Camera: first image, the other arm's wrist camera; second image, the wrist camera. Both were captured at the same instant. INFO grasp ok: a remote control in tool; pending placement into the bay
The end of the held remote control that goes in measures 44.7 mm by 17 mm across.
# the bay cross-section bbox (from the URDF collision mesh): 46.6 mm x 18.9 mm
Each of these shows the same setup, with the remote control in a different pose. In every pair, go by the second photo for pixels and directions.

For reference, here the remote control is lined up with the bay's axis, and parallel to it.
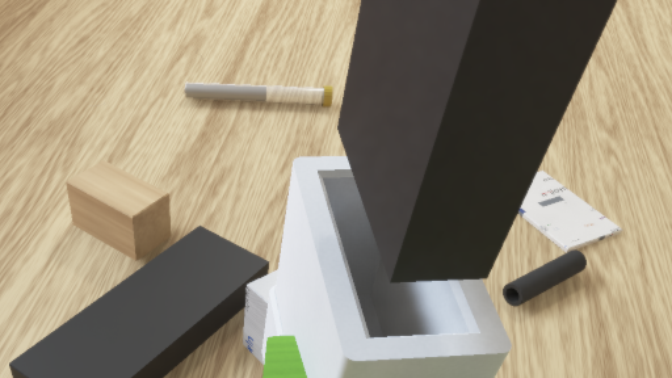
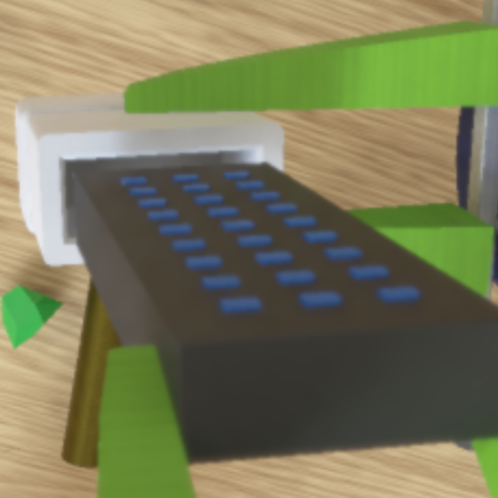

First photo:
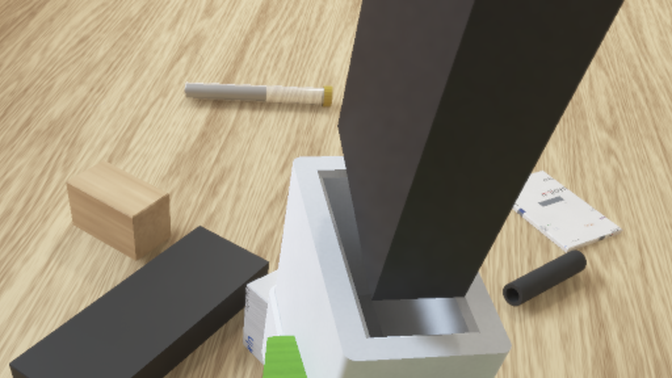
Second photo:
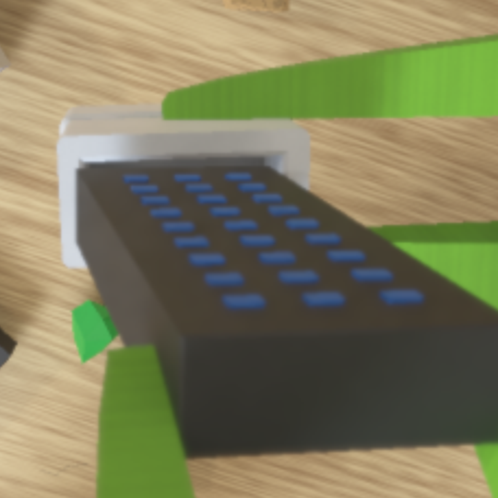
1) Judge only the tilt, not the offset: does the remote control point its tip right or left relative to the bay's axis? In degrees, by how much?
left, 8°

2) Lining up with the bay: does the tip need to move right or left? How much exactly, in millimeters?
right, 3.1 mm

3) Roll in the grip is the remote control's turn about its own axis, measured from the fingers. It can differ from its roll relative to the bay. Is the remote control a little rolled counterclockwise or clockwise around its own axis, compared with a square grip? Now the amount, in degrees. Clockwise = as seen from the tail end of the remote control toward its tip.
clockwise, 2°
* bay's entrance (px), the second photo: (184, 199)
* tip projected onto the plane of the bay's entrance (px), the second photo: (170, 199)
